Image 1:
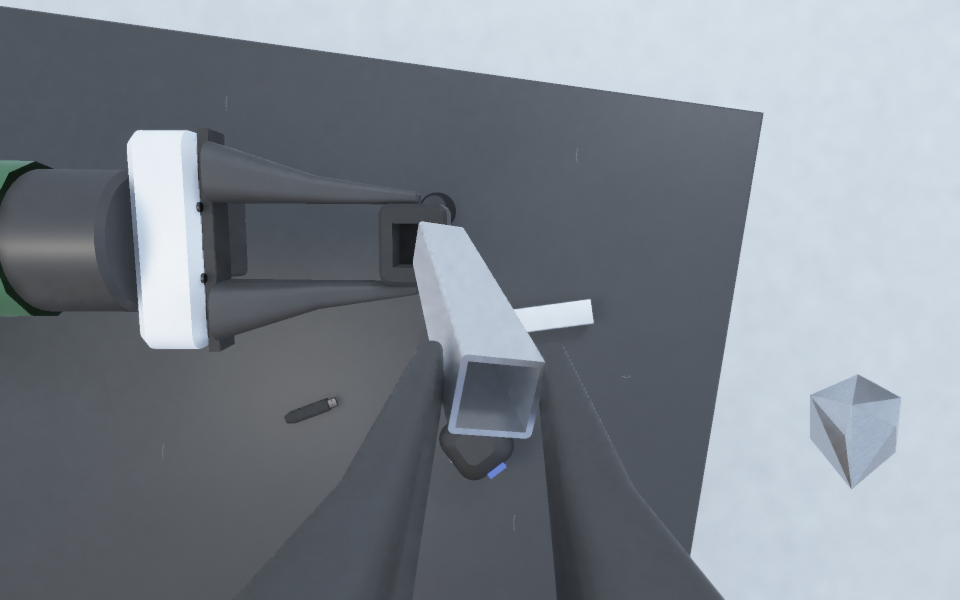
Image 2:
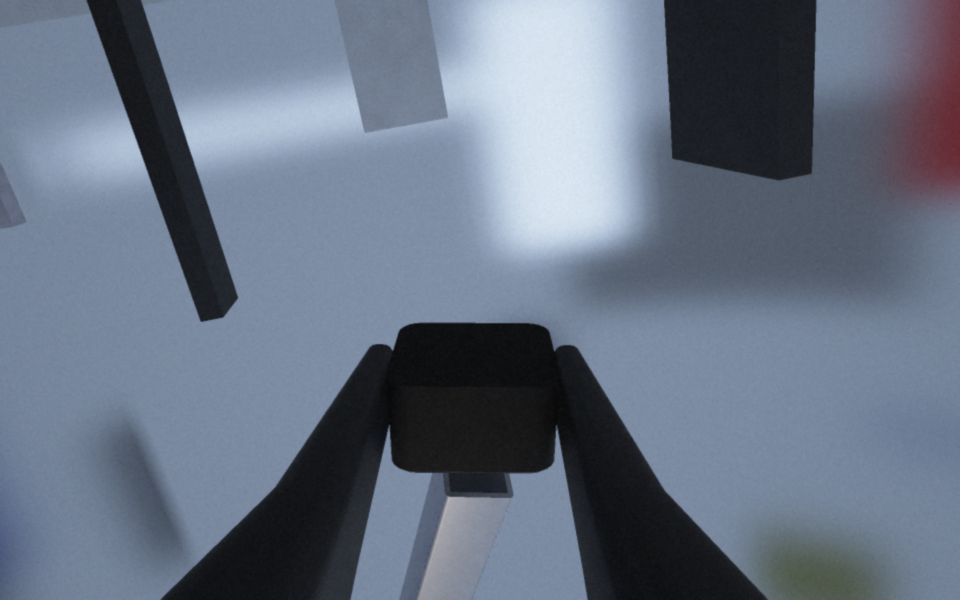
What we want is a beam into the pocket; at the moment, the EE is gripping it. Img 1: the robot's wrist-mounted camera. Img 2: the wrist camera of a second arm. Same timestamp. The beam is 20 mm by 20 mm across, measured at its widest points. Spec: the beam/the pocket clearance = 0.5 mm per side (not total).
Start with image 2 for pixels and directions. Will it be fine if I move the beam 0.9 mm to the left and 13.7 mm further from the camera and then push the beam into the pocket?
Not yet. That move goes the wrong way. Tilt the beam's rear end 12 deg to the right and 12 deg nearer to the camera, pivoting on its leading end. Turn it 9 deg anticlockwise, as seen from its rear end. Shift the beam 0.9 mm to the left and 13.7 mm nearer to the camera. Then guide it straight in.
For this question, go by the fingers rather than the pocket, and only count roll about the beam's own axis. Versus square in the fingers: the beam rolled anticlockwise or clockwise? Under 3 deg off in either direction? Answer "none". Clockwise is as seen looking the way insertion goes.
clockwise
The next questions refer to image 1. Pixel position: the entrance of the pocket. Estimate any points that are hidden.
x=414, y=245
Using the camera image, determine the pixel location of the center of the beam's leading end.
x=438, y=246
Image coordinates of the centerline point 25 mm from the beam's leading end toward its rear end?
x=444, y=263
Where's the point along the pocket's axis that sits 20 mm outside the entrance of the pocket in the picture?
x=407, y=247
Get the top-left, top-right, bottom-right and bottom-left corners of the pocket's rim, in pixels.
x=392, y=223, x=436, y=223, x=436, y=268, x=392, y=267
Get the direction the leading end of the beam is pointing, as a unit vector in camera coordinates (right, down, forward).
[-0.17, -0.34, 0.92]
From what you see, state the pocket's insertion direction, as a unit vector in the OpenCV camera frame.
[0.03, -0.14, 0.99]
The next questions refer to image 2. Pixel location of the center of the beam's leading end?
x=475, y=468
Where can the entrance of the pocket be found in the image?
x=472, y=433
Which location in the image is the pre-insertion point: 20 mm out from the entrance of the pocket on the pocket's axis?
x=472, y=495
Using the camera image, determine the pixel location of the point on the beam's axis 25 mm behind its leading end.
x=459, y=519
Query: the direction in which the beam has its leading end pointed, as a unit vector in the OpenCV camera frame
[0.21, -0.80, -0.55]
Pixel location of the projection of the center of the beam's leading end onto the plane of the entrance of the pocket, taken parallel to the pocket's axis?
x=475, y=404
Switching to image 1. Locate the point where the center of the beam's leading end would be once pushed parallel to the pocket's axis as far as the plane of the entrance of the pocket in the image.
x=443, y=244
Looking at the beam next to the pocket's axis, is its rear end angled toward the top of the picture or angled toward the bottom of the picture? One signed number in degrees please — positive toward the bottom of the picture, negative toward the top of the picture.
12
